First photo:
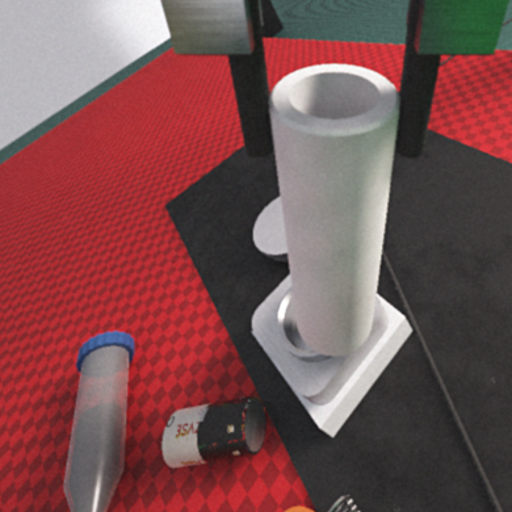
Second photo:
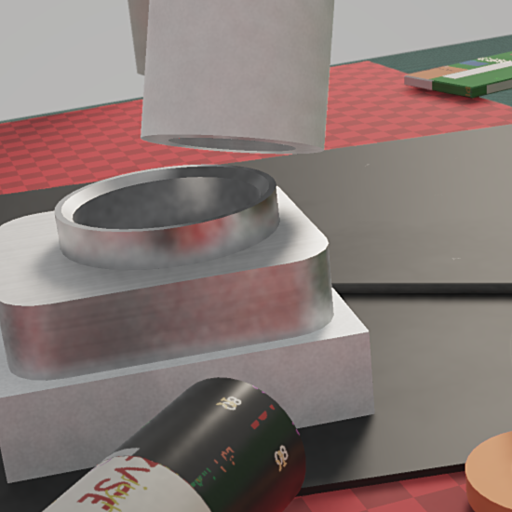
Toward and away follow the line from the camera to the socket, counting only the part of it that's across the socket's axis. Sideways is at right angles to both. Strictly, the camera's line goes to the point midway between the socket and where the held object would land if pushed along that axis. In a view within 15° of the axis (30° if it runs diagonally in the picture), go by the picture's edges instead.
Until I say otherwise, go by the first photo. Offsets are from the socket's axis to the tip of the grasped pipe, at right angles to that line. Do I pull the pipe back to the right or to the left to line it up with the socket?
left

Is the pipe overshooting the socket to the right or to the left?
right

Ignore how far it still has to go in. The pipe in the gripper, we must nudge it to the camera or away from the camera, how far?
Away from the camera, 16 mm.

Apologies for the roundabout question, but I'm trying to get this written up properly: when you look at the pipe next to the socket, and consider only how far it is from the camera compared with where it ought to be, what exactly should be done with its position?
Move it farther from the camera

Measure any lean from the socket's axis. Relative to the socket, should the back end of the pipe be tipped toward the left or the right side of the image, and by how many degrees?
Toward the left side, 17 degrees
